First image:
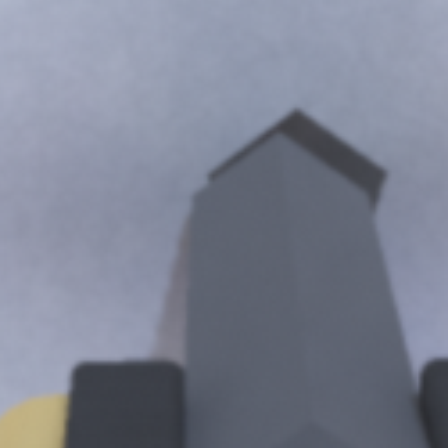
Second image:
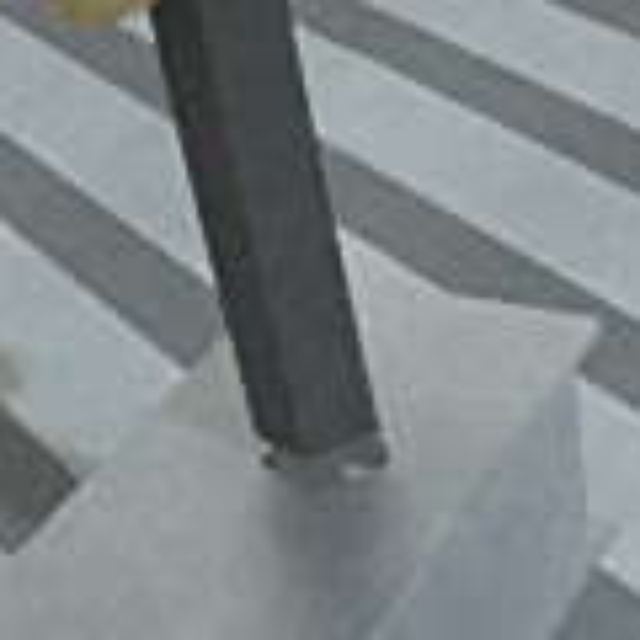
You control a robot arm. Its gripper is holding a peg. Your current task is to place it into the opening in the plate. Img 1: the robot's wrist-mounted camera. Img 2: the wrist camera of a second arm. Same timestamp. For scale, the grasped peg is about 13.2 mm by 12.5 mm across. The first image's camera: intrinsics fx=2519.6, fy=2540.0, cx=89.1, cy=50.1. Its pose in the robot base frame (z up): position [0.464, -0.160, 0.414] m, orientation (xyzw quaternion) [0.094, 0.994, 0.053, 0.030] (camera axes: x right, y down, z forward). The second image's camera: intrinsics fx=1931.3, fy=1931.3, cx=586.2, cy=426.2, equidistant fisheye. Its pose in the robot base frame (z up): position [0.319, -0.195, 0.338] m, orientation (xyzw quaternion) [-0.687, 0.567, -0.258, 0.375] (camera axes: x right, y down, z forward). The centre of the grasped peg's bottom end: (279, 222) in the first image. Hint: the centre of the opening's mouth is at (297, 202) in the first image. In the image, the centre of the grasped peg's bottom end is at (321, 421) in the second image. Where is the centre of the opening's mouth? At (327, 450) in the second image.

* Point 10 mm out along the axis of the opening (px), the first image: (302, 226)
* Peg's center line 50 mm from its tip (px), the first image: (301, 436)
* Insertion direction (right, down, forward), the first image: [0.05, -0.11, 0.99]
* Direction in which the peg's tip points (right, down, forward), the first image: [0.05, -0.17, 0.98]
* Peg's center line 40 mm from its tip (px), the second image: (237, 63)
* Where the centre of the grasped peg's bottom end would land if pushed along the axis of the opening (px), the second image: (325, 440)
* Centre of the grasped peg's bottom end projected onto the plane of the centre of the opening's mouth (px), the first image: (278, 217)
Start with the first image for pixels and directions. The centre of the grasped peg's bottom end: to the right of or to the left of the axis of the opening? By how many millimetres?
Left, 1.4 mm
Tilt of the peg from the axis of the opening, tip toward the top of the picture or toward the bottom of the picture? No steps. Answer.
Up
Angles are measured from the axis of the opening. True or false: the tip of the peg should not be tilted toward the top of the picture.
True
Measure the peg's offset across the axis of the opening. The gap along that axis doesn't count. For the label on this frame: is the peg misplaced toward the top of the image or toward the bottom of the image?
Bottom
